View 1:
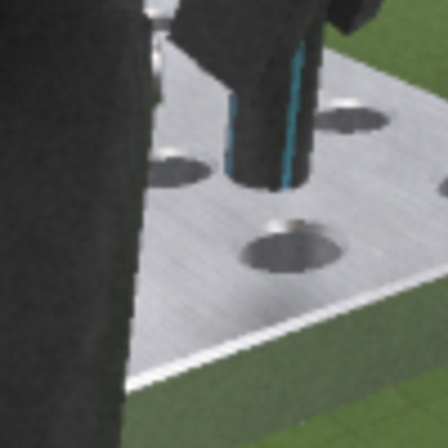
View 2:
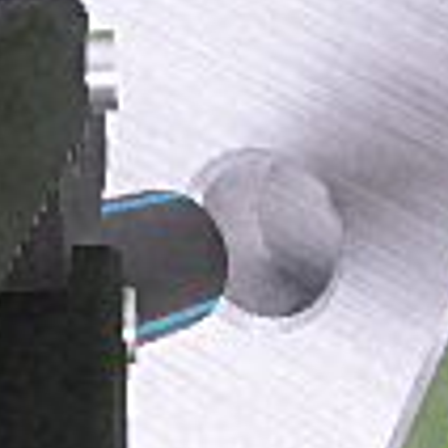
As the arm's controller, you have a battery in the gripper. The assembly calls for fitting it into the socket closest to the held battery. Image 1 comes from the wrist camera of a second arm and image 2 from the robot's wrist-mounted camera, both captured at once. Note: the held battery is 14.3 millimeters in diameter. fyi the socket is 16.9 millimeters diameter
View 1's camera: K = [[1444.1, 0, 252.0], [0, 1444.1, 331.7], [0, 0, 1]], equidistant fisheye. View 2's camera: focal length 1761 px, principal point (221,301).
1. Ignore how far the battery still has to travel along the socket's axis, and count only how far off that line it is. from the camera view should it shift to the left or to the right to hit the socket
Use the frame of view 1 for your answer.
to the right
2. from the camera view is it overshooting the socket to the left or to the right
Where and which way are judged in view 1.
to the left
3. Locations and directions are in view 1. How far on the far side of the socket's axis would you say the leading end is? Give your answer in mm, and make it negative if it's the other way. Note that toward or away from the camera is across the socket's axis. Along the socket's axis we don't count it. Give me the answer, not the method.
2
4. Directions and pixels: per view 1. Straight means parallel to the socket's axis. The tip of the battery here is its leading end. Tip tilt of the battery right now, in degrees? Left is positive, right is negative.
+8°
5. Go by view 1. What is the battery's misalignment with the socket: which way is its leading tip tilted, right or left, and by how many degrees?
Left, 8 degrees
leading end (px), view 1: (266,175)
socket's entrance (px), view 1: (290,245)
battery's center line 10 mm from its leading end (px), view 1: (271,119)
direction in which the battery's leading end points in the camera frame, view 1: [-0.08, 0.87, 0.49]
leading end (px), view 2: (163,260)
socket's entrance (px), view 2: (258,242)
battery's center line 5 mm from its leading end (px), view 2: (141,267)
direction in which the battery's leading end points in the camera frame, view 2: [0.40, -0.14, 0.90]
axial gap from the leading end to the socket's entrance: 12 mm
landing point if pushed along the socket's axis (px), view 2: (223,237)
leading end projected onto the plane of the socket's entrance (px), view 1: (270,240)
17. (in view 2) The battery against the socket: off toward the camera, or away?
away
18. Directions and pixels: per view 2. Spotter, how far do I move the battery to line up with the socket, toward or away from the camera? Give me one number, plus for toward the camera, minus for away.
+4 mm
